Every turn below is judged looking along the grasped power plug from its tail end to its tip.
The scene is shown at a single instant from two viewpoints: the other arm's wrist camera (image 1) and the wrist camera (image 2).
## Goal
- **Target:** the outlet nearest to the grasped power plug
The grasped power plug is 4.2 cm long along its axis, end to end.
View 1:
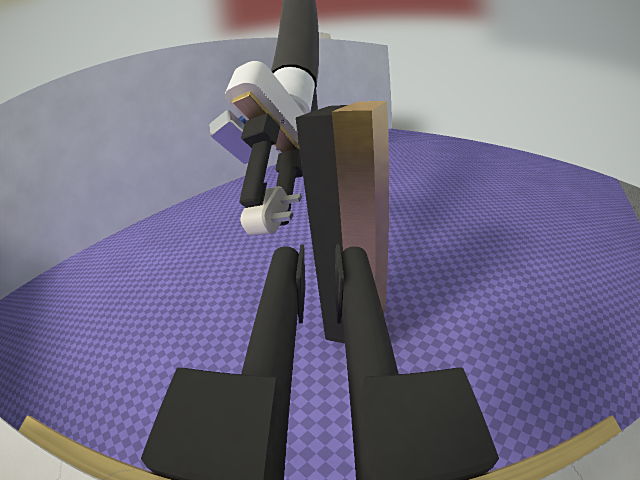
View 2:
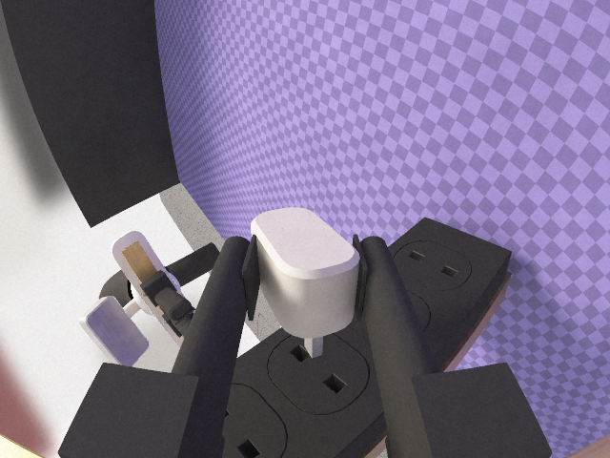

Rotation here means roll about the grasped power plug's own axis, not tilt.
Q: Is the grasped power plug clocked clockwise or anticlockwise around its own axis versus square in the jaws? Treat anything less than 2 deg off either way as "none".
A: anticlockwise
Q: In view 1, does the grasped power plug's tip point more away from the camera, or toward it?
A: toward
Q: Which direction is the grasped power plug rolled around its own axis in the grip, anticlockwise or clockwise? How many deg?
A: 24 deg anticlockwise
